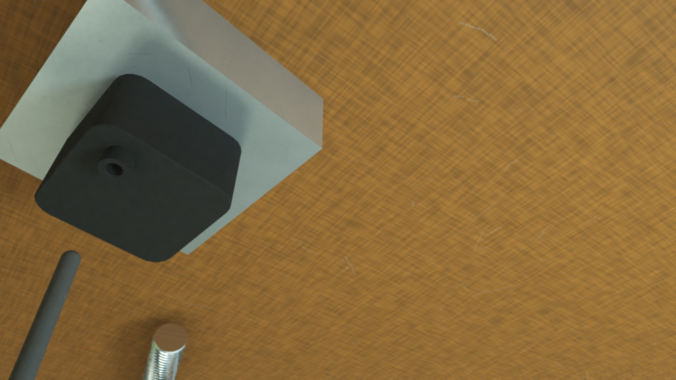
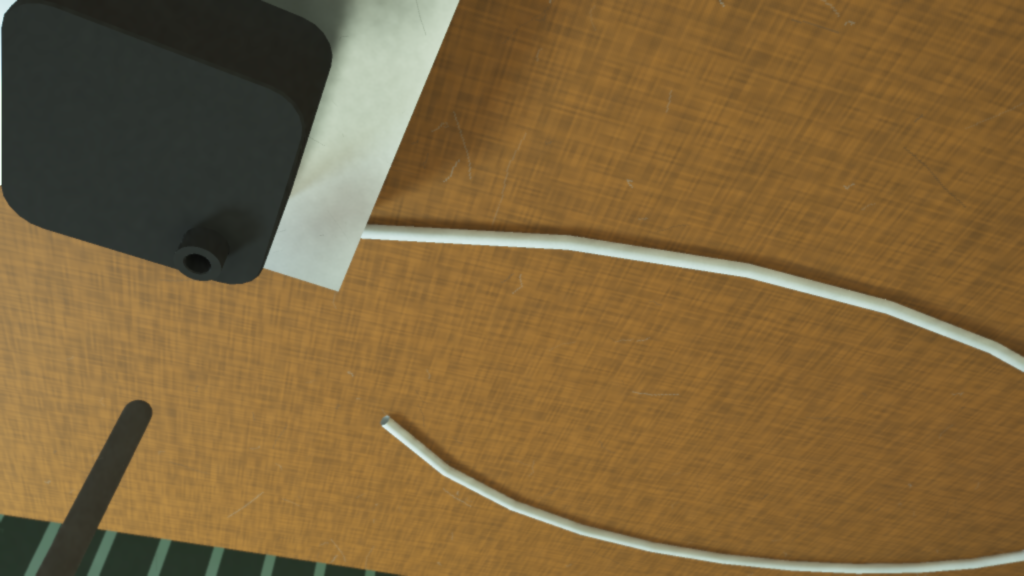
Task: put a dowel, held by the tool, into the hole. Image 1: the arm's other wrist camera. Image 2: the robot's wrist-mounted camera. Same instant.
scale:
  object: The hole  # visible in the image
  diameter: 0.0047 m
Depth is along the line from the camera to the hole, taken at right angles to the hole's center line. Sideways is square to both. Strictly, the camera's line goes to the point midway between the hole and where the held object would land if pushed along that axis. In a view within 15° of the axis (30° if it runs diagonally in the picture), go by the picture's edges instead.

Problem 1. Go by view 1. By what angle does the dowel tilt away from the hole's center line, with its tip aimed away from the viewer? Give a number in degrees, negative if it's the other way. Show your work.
Tip at (73, 252)
20 mm back along its center line: (41, 330)
If it were straight, that would be at (38, 328)
The difference has a component of 0.9 px away from the viewer
At about 2.35 px/mm, that's 0.9 / 2.35 = 0.4 mm
Its rear end leans asin(0.4 / 20) = 1° that way, so its tip points toward the viewer
Final answer: -1
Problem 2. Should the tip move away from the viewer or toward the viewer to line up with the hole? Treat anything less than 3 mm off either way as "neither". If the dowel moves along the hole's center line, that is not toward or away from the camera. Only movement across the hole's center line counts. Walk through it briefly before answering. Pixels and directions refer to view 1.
View 1: tip at (73, 252), hole at (113, 169)
View 2: tip at (142, 403), hole at (197, 264)
Let g be the gap along the axis, d the offset away from view 1's camera, and s the offset to the right in view 1
s ≈ -0.6 mm
In view 1 it looks 21.1 mm out along the axis: 0.73 g + 0.68 d = 21.1
In view 2 it looks 23.5 mm out along the axis: 0.72 g - 0.65 d + 0.23 s = 23.5
Solving: g = 30.9 mm, d = -2.1 mm
Final answer: neither
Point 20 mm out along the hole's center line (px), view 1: (89, 223)
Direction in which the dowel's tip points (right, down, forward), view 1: [-0.03, -0.73, 0.69]
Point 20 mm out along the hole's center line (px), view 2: (160, 343)
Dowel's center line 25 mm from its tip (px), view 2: (69, 546)
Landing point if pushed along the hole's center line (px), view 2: (201, 272)
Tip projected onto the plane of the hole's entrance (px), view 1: (113, 164)
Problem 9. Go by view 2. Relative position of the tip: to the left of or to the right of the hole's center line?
Right
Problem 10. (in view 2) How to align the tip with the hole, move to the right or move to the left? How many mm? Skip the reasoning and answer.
Left, 1.3 mm
